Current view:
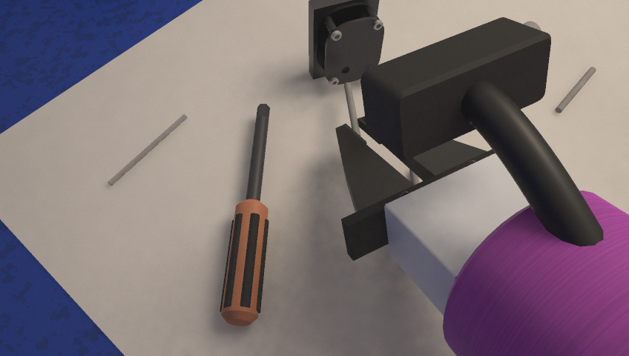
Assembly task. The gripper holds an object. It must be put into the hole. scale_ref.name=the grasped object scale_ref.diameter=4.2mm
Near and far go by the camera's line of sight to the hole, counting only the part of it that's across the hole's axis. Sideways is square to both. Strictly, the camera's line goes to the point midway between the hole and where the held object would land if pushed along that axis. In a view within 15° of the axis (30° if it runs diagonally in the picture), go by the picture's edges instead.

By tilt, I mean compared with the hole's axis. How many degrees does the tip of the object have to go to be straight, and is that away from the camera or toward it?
17°, toward the camera

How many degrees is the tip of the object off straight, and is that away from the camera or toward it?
17°, away from the camera

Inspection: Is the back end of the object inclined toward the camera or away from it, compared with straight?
The back end is inclined 17° toward the camera.

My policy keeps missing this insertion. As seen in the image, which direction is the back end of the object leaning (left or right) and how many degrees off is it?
Left, 11 degrees

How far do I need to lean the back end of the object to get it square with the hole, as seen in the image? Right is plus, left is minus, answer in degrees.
11°

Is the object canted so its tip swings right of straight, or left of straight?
Right

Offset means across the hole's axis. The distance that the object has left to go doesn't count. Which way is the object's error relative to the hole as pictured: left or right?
Left

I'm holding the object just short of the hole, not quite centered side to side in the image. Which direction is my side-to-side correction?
Rightward.

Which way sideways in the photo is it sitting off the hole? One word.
left
